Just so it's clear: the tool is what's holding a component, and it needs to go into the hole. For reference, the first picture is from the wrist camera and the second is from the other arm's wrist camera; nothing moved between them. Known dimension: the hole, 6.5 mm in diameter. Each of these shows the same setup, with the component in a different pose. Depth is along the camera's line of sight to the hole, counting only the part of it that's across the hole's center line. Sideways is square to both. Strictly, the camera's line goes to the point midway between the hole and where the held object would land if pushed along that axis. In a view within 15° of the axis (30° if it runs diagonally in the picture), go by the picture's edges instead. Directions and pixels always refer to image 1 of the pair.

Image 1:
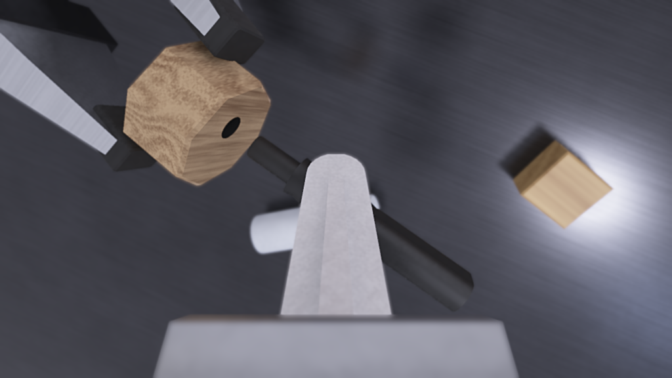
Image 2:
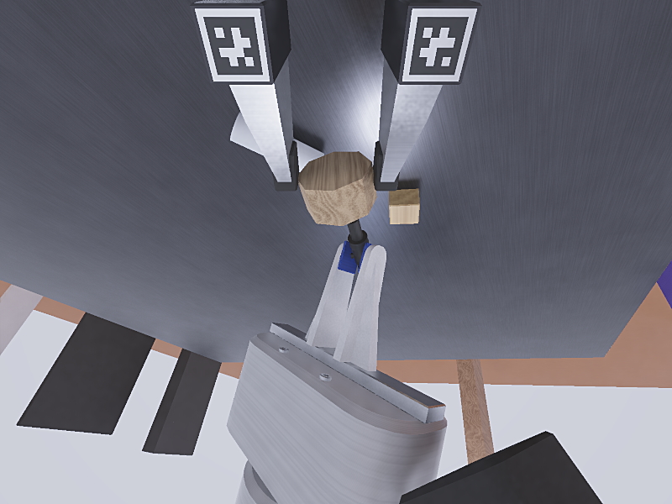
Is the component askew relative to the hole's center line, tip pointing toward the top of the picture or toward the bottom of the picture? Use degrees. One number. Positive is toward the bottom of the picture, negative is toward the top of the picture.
4
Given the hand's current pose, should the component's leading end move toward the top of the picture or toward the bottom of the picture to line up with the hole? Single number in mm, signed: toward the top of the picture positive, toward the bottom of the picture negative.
-0.2
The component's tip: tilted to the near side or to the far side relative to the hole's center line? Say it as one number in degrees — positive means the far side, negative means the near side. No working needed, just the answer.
-4

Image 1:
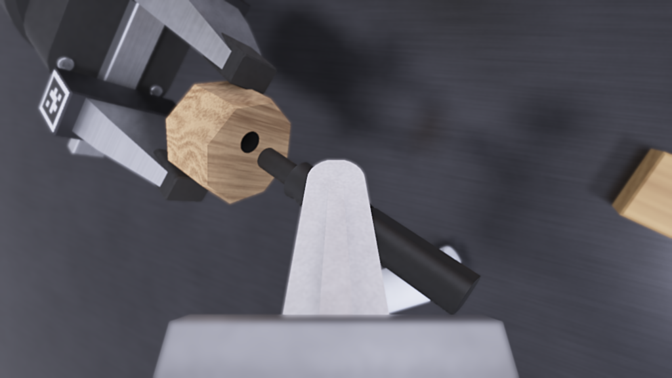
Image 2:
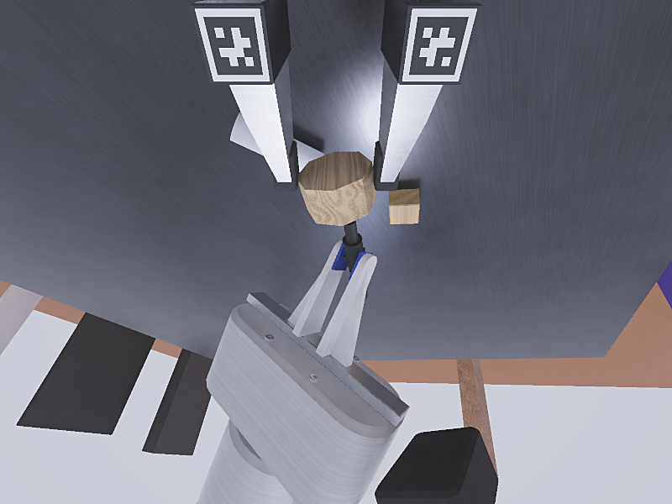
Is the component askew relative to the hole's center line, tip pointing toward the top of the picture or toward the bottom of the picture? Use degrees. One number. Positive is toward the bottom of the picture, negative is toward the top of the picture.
-3
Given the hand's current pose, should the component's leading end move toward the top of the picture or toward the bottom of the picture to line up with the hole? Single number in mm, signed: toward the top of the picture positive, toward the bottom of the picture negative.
1.3
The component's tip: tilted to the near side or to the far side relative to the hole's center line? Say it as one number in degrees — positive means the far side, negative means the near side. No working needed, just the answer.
-4

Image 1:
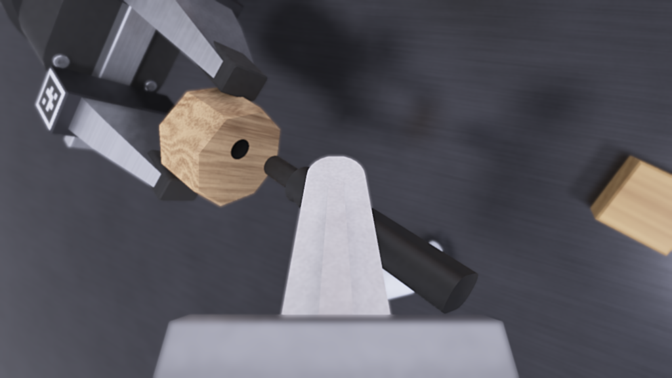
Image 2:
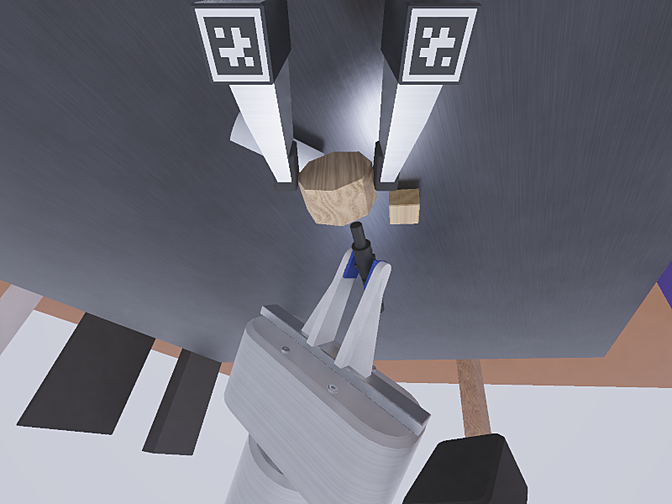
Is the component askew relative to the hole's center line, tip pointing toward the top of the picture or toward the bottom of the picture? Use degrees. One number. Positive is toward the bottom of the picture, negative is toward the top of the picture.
0
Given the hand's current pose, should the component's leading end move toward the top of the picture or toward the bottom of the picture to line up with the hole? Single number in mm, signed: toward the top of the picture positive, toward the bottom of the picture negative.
-1.5
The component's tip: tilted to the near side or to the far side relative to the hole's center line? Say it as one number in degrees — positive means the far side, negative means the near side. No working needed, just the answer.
7
